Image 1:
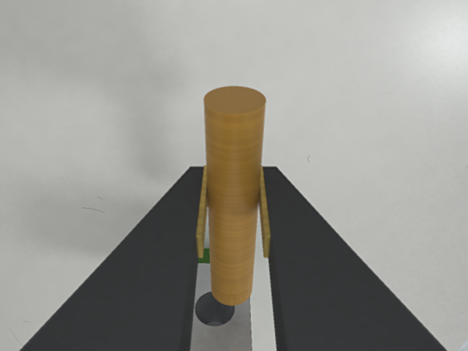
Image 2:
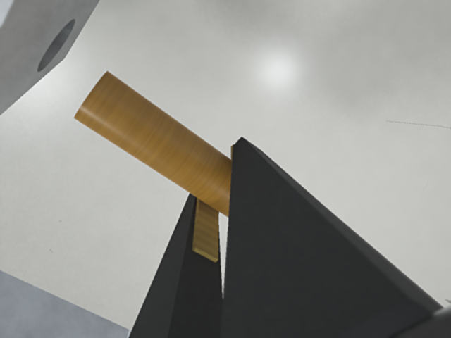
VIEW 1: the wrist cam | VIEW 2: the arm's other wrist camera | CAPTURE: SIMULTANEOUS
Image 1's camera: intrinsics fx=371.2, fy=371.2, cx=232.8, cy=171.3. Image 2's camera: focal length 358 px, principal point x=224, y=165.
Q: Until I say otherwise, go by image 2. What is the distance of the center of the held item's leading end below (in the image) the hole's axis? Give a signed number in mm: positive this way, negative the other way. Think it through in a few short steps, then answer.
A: Tip at x=90, y=94, hole at x=56, y=45
Gap along the axis ≈ 12.2 mm
Pushed straight in, it lands at x=46, y=64
Its miss has a component of 21.4 px toward the bottom of the picture
Scale that way ≈ 4.13 px/mm
Offset = 21.4 / 4.13 = 5.2 mm
So: 5.2
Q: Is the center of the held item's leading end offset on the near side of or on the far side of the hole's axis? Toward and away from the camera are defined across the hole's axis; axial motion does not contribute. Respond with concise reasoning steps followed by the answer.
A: Image 2: tip at x=90, y=94, hole at x=56, y=45
Image 1: tip at x=231, y=287, hole at x=214, y=307
Let g be the gap along the axis, d the offset away from image 2's camera, and s the offset downward in image 2
s ≈ 5.2 mm
In image 2 it looks 12.5 mm out along the axis: 0.99 g + 0.14 d = 12.5
In image 1 it looks 7.0 mm out along the axis: 0.57 g + 0.7 d - 0.43 s = 7.0
Solving: g = 12.2 mm, d = 3.3 mm
So: Far side
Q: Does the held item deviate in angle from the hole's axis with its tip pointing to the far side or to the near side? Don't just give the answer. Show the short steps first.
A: Tip at x=90, y=94
30 mm back along its center line: x=184, y=158
If it were straight, that would be at x=184, y=157
The difference has a component of 1.2 px to the near side
At about 0.95 px/mm, that's 1.2 / 0.95 = 1.3 mm
Its back end leans asin(1.3 / 30) = 2° that way, so its tip points to the far side
So: Far side
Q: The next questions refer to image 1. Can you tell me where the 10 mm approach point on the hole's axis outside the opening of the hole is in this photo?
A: x=214, y=291
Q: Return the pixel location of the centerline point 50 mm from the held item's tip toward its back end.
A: x=233, y=179
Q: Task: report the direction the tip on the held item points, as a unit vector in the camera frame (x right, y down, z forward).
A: [-0.01, 0.80, 0.61]
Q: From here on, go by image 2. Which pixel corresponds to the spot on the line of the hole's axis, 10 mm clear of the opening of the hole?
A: x=94, y=72
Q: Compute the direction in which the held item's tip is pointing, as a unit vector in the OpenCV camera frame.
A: [-0.77, -0.54, -0.33]
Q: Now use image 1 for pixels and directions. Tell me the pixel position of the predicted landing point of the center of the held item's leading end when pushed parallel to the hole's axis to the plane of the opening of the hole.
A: x=230, y=307
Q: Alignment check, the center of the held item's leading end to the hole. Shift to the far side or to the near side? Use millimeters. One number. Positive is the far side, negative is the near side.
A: -0.3
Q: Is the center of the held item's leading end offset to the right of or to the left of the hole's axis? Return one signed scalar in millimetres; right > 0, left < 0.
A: 6.1
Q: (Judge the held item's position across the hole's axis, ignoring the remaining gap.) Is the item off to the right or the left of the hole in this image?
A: The right
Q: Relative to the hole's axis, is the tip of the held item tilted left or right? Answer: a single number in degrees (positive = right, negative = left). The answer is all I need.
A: 1
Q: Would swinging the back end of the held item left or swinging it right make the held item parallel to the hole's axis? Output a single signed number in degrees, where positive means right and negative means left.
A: 1
